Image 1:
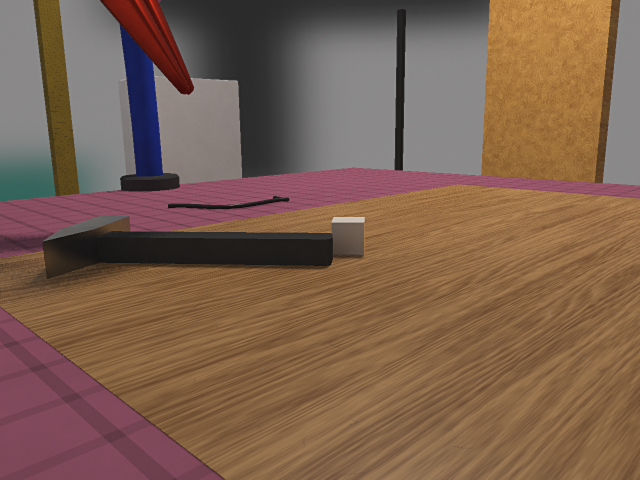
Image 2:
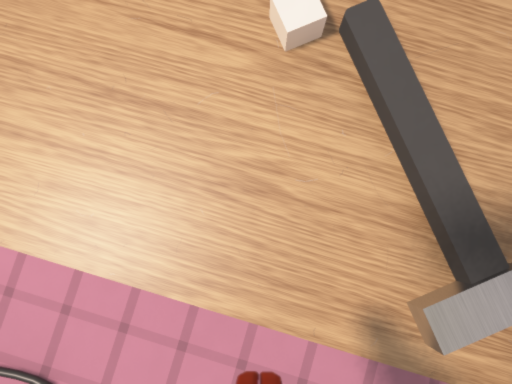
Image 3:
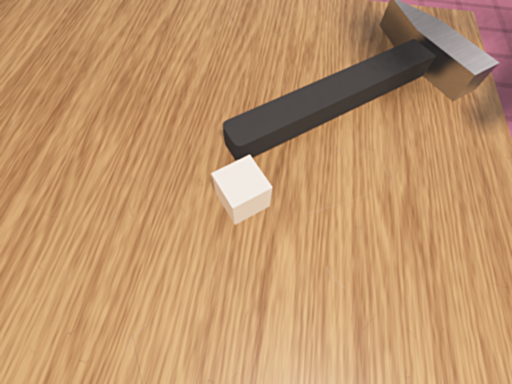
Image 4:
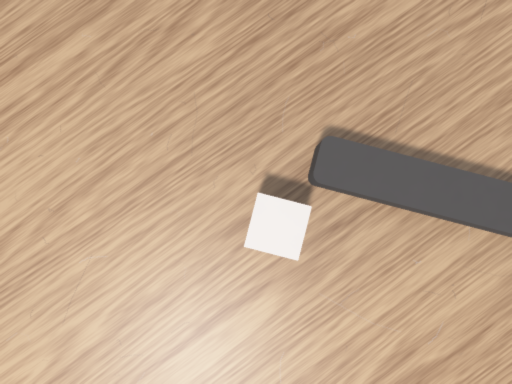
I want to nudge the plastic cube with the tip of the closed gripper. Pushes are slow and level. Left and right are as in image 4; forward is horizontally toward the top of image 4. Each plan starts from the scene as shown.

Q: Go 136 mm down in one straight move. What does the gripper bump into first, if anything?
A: The table

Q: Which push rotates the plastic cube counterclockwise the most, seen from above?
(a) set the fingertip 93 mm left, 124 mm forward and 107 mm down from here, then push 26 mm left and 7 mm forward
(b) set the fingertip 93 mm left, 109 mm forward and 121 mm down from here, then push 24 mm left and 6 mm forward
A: (a)

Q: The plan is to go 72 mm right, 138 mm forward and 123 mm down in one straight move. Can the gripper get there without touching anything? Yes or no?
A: No

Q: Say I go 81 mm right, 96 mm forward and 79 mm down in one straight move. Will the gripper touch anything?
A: No.

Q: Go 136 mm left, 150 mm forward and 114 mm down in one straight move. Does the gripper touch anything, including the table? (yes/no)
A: yes
